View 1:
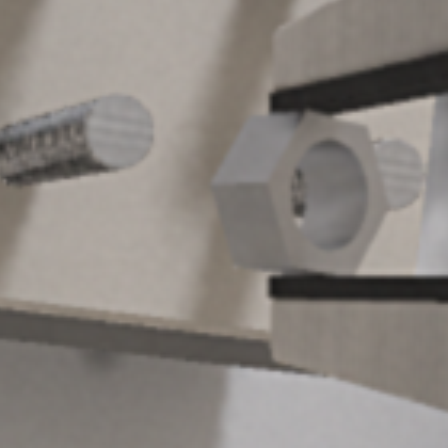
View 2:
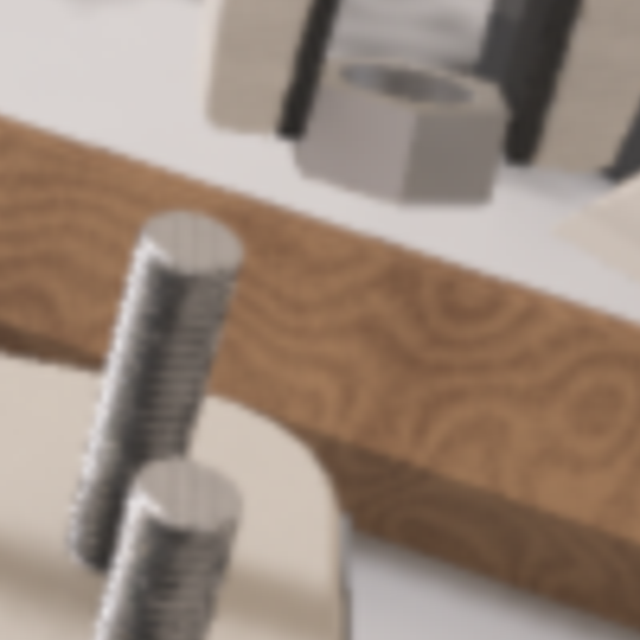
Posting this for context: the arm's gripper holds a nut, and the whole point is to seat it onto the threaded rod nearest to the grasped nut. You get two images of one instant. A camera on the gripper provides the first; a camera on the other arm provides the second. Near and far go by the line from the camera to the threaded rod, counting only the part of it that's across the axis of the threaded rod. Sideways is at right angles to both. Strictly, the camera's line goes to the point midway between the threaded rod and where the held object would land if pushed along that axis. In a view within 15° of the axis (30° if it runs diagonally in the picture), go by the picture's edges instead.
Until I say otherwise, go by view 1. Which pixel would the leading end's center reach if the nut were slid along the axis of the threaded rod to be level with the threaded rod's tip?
[139, 210]

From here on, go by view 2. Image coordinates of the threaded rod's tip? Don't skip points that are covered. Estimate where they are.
[190, 490]

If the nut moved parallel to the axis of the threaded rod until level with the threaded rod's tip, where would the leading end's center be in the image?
[300, 485]

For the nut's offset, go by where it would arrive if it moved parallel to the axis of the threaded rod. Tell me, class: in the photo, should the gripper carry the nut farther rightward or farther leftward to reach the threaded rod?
It should carry it farther leftward.

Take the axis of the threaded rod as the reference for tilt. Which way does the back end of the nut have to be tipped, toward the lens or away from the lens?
Toward the lens

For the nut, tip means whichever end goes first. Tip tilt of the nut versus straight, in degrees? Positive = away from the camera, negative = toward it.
-18°

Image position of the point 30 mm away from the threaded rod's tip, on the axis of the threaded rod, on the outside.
[313, 27]

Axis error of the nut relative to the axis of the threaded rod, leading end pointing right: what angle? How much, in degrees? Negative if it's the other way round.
4

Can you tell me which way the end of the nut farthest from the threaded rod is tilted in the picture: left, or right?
Left

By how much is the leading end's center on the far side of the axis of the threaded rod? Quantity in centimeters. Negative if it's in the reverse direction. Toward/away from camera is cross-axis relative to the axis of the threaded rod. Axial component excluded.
0.3

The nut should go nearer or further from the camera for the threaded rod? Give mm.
Nearer, 3 mm.

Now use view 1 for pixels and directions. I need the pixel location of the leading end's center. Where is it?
[268, 197]

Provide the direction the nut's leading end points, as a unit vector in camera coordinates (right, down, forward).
[-0.54, -0.02, 0.84]

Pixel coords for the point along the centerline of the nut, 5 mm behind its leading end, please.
[329, 195]

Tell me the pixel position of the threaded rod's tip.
[120, 131]

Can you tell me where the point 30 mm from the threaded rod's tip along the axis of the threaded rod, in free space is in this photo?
[324, 84]

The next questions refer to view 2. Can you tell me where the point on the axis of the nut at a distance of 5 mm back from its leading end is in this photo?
[405, 85]

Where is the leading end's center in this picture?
[387, 178]

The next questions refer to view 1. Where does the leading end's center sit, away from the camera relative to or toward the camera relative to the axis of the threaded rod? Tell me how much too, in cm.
away, 0.1 cm
